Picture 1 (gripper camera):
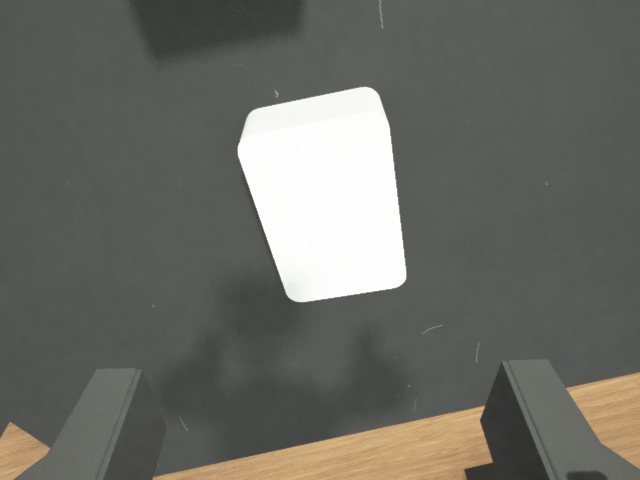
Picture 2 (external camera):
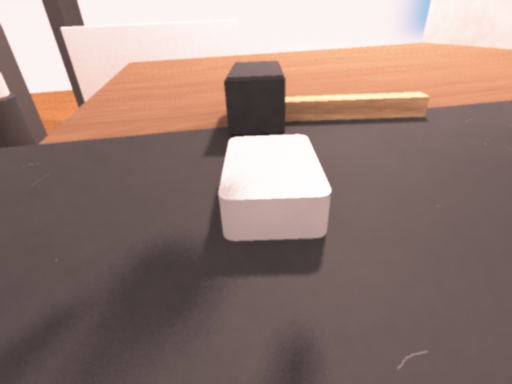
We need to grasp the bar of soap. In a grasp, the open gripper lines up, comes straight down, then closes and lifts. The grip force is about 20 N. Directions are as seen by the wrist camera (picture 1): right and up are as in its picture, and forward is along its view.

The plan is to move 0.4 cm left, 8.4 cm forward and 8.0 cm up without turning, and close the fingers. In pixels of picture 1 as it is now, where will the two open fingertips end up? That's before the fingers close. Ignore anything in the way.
[220, 136] and [404, 132]

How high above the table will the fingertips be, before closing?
0.5 cm

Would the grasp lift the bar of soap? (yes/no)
yes

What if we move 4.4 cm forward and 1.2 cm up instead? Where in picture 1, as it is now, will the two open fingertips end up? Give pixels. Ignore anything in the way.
[204, 315] and [439, 310]

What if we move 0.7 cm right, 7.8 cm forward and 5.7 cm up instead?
[243, 190] and [434, 186]

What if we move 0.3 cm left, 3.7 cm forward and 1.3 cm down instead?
[190, 397] and [435, 392]
